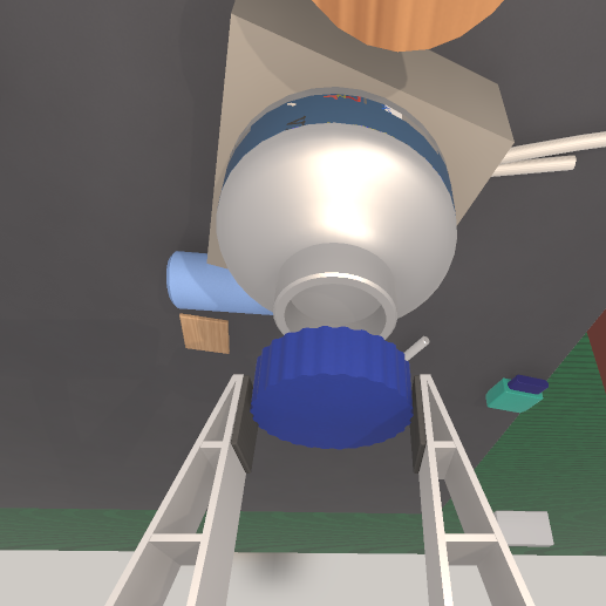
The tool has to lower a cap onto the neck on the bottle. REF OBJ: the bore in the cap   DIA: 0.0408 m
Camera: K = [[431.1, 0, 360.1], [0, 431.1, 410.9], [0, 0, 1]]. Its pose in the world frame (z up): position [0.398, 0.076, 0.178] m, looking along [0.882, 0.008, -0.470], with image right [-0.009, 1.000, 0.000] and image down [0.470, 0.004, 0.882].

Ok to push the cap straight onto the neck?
Yes. It's lined up and straight, so push it straight on.
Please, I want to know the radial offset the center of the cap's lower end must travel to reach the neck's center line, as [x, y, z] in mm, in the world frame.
[0.2, -0.1, 0.0]
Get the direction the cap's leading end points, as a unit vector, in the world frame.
[0.00, 0.00, -1.00]
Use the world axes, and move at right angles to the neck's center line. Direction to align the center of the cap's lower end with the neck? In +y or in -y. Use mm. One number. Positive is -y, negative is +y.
0.1
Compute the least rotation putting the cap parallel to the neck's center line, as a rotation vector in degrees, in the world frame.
[0, 0, 0]
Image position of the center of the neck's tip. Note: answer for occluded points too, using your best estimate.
(335, 320)
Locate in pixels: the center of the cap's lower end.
(333, 375)
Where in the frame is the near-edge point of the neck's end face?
(337, 276)
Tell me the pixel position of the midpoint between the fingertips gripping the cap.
(333, 392)
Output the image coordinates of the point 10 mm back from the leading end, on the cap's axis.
(332, 404)
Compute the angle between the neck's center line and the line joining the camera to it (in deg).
50°
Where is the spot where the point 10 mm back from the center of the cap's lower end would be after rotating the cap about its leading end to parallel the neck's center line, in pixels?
(332, 404)
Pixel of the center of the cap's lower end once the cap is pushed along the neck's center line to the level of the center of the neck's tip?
(335, 320)
